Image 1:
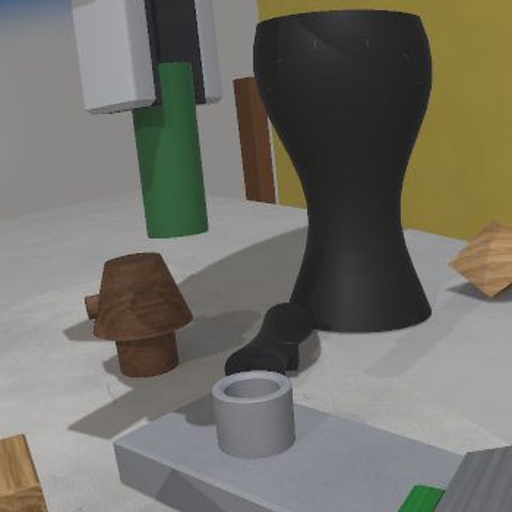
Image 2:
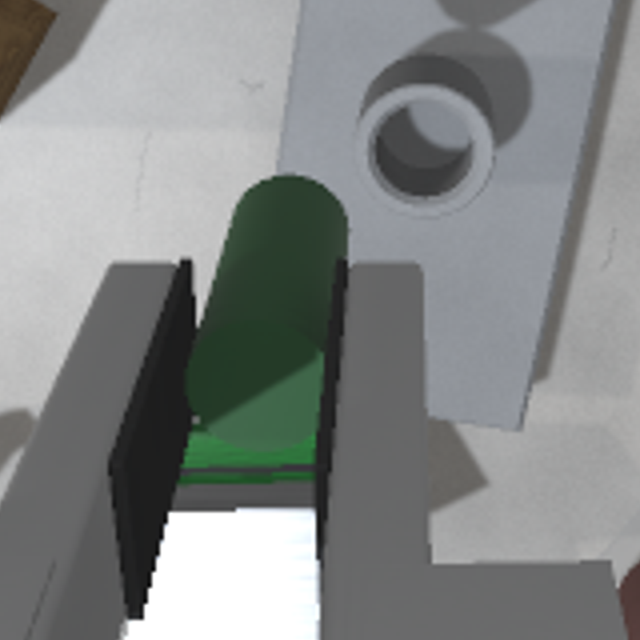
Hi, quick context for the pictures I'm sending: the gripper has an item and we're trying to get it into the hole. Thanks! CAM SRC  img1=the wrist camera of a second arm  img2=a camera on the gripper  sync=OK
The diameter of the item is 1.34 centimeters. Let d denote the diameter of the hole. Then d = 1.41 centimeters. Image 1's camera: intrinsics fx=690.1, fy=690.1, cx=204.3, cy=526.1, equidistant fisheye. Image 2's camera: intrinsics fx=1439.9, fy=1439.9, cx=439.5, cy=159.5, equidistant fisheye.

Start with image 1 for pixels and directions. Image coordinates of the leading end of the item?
(178, 233)
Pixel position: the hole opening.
(251, 385)
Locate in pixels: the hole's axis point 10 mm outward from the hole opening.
(247, 347)
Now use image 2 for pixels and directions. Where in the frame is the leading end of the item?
(290, 230)
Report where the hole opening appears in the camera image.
(424, 153)
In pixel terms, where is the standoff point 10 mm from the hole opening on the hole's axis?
(422, 177)
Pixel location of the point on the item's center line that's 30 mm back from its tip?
(266, 350)
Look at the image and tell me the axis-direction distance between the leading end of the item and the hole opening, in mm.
41.5 mm
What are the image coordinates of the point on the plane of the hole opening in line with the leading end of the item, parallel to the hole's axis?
(322, 117)
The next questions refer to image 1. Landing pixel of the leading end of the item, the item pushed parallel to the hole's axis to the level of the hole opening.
(201, 403)
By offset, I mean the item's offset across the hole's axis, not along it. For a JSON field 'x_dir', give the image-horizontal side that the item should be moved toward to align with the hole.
right
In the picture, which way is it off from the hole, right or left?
left
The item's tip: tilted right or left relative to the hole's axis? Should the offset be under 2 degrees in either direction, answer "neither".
neither
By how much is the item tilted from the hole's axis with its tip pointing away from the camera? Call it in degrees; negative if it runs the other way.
-2
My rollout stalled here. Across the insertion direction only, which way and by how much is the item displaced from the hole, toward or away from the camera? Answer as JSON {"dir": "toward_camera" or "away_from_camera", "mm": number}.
{"dir": "toward_camera", "mm": 8.1}
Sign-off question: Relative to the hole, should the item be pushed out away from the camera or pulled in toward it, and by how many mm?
Out away from the camera, 8.1 mm
